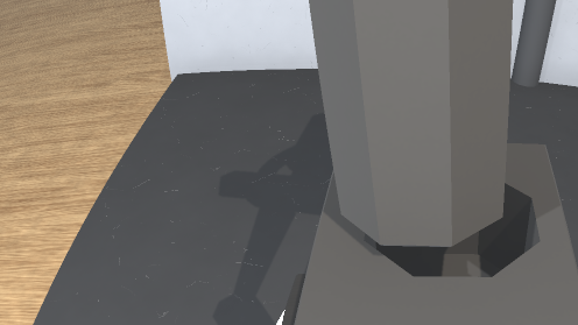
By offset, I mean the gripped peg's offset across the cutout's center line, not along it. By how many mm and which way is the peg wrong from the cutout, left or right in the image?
5 mm left
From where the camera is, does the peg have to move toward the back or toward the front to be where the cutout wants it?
front
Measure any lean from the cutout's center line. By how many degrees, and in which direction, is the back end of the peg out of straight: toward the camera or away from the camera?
2°, away from the camera
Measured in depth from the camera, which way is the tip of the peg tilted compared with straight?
Toward the camera
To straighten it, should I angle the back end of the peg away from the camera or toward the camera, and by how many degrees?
Toward the camera, 2 degrees
